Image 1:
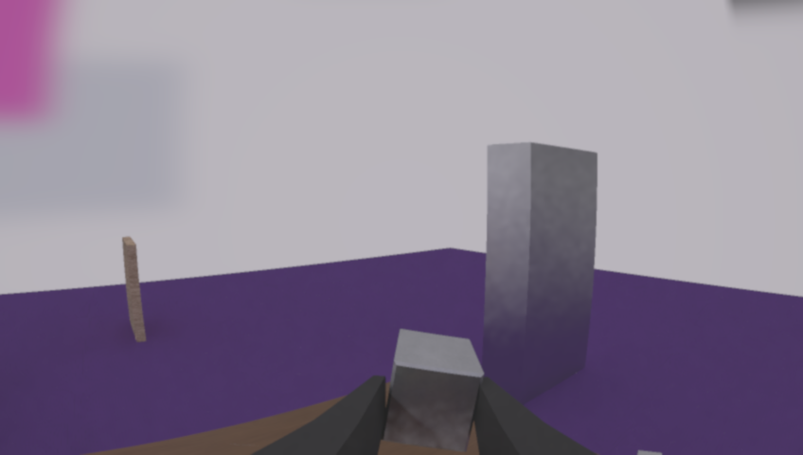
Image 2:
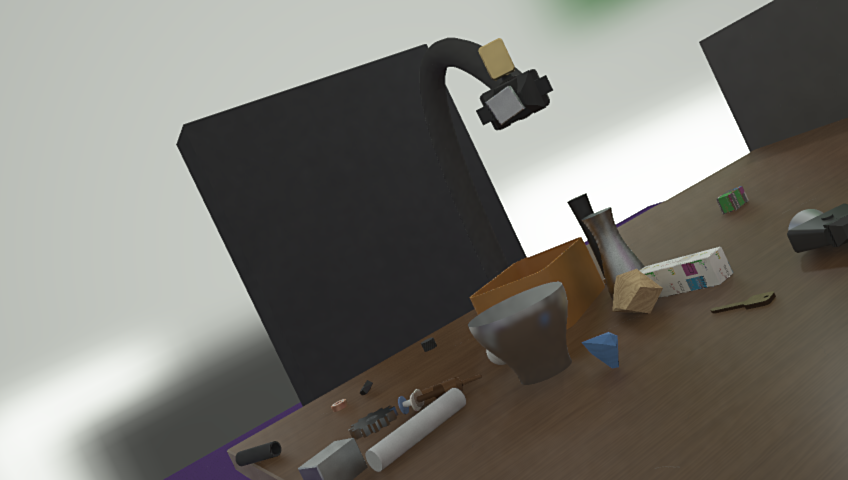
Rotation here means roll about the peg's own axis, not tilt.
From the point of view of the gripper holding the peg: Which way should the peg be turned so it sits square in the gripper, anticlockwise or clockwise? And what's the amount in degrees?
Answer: Anticlockwise, 9°

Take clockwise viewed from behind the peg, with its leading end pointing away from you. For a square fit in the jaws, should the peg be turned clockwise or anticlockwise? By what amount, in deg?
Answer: Anticlockwise, 9°

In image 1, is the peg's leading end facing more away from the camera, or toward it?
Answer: Away

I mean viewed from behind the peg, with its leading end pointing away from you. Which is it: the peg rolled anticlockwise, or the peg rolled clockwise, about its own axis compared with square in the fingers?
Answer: Clockwise

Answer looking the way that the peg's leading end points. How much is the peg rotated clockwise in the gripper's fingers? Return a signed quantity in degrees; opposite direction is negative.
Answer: 9
